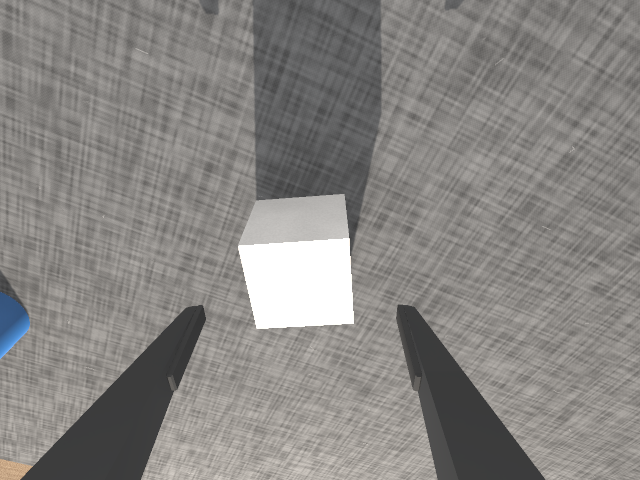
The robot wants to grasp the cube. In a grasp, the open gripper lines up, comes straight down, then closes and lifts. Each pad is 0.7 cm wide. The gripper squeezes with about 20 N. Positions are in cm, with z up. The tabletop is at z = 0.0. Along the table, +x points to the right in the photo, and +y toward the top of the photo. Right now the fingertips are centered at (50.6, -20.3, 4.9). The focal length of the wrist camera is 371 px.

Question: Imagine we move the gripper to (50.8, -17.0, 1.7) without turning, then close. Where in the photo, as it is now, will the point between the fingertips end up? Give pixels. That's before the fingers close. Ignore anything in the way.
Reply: (308, 190)

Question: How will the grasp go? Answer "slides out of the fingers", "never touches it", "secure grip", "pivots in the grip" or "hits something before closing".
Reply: never touches it

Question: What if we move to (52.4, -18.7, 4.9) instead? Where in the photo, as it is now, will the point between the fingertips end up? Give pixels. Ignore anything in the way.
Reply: (351, 275)

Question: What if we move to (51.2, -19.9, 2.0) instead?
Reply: (318, 257)

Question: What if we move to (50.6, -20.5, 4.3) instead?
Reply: (301, 306)

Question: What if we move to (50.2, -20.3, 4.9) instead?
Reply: (288, 311)

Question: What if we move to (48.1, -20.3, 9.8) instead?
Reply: (185, 446)

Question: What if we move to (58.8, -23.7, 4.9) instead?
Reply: (508, 380)

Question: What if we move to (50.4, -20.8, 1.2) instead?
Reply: (299, 266)

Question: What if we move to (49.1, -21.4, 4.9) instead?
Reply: (260, 334)
